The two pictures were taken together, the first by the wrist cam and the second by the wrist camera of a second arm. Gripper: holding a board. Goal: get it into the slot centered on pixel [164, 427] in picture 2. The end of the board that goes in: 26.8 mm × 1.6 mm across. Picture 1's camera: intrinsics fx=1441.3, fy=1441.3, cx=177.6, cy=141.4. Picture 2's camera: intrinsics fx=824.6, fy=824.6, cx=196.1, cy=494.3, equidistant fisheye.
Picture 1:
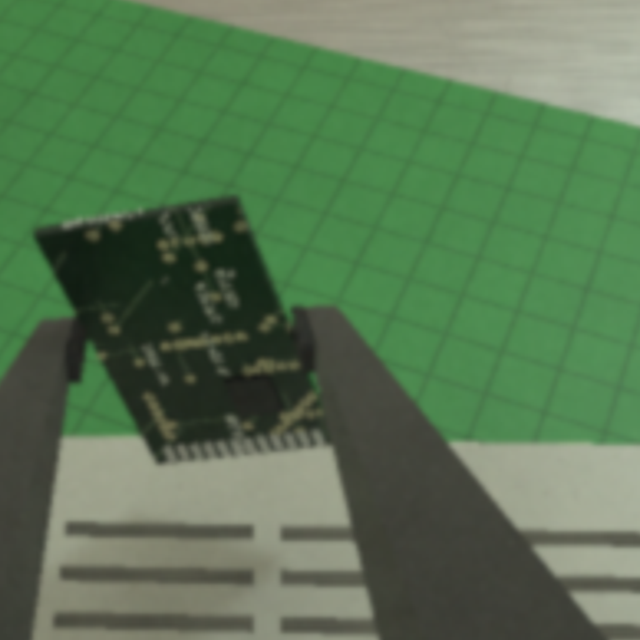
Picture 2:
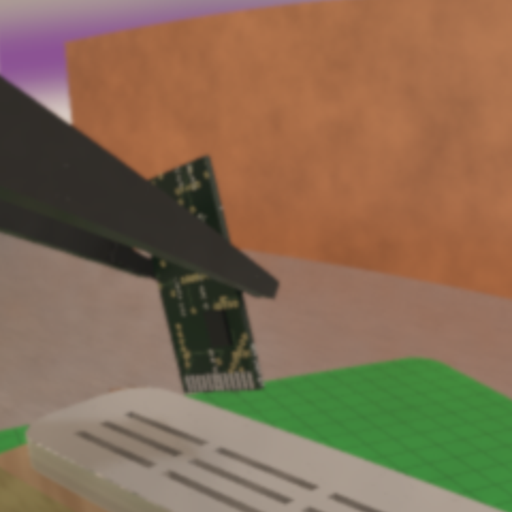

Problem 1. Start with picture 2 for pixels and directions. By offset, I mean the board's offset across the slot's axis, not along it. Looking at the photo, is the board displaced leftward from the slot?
No
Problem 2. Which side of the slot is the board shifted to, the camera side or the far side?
The camera side, 5.2 mm.
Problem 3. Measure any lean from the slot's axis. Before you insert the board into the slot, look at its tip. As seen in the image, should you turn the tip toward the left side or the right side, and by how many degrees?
The left side, 10 degrees
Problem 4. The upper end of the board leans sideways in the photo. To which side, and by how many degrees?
Left, 10°
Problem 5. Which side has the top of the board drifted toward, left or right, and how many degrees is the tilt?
Left, 10°
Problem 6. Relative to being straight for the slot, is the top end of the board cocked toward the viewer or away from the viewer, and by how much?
Away from the viewer, 13°
